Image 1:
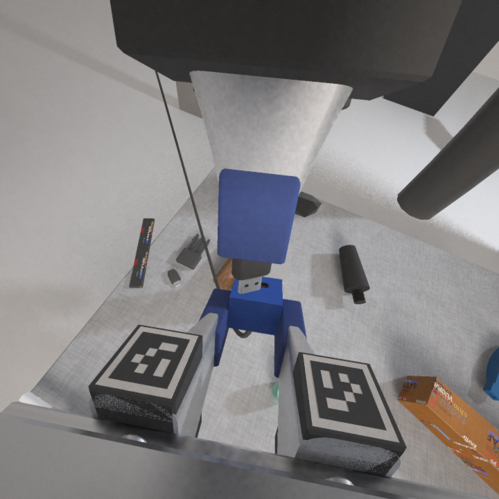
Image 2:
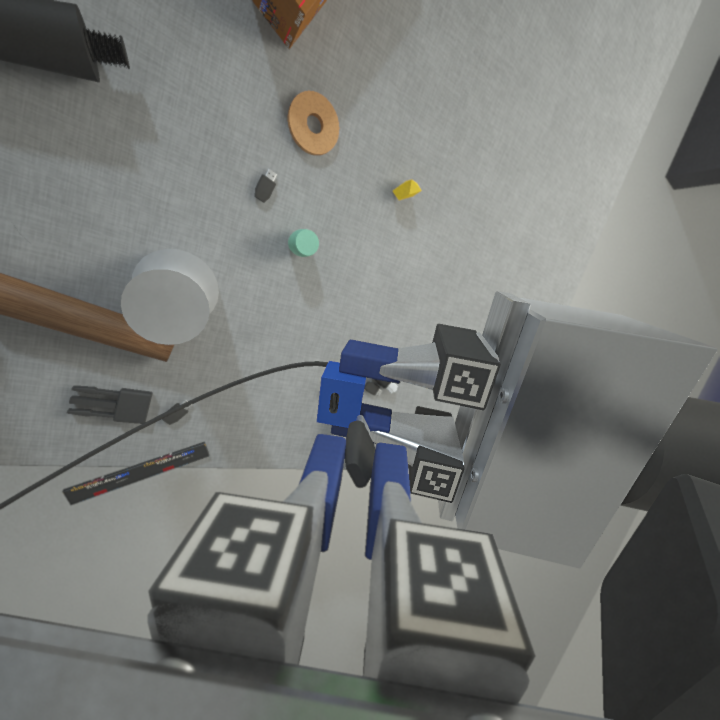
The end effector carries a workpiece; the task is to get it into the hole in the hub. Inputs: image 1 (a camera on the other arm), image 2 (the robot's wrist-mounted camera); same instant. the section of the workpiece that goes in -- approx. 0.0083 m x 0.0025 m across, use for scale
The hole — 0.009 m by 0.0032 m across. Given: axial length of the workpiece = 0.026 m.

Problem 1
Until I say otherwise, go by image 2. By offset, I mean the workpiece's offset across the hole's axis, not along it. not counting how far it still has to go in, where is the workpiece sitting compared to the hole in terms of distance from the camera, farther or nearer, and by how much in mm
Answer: farther, 2 mm
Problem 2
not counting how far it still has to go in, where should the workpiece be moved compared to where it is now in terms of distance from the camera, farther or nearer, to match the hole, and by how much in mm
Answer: nearer, 2 mm
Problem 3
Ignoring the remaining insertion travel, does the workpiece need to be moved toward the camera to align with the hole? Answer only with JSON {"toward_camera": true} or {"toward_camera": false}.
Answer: {"toward_camera": true}
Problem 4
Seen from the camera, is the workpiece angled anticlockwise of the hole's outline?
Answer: Yes
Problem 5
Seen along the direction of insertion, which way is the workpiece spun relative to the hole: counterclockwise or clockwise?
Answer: It's spun counterclockwise.
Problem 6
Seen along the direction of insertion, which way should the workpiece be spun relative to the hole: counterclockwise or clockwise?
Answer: It should be spun clockwise.
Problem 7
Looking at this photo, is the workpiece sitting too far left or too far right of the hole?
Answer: It's sitting too far right.
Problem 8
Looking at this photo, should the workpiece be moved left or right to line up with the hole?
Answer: It should be moved left.
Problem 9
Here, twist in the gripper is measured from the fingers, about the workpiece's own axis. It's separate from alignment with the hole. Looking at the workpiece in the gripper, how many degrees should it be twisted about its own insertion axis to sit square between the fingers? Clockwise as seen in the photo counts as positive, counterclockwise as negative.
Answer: 30°
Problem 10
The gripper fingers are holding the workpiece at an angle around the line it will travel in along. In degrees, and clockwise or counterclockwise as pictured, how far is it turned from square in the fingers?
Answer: 30 degrees, counterclockwise
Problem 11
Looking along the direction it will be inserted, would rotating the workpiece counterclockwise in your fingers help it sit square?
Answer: No
